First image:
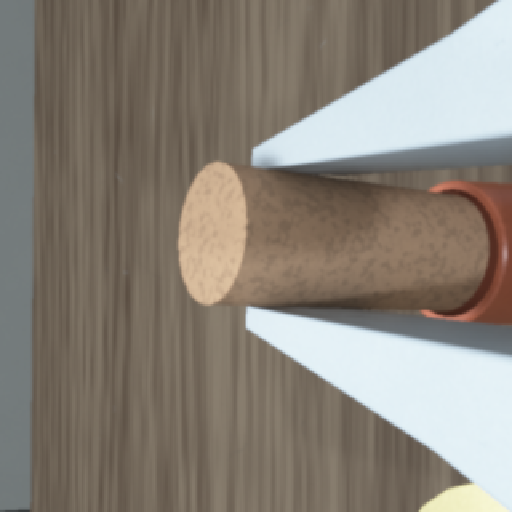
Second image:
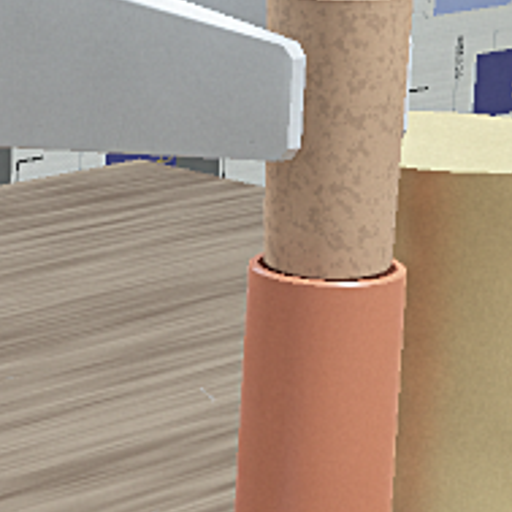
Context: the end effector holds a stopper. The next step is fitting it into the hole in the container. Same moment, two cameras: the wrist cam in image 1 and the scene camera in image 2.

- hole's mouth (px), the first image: (447, 253)
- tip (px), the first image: (444, 252)
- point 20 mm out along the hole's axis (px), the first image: (348, 250)
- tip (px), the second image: (328, 260)
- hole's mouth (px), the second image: (327, 264)
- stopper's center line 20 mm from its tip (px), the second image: (333, 136)
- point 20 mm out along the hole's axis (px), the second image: (335, 139)
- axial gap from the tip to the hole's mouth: 0.7 mm
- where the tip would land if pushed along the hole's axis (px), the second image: (327, 264)
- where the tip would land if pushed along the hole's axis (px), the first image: (447, 252)
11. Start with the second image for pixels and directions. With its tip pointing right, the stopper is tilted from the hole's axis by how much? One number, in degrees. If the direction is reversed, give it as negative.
1
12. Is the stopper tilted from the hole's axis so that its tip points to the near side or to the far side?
far side
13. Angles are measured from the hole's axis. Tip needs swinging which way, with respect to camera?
Toward the camera.
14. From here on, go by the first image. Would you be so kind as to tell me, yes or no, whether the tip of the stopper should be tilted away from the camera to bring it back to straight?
Yes
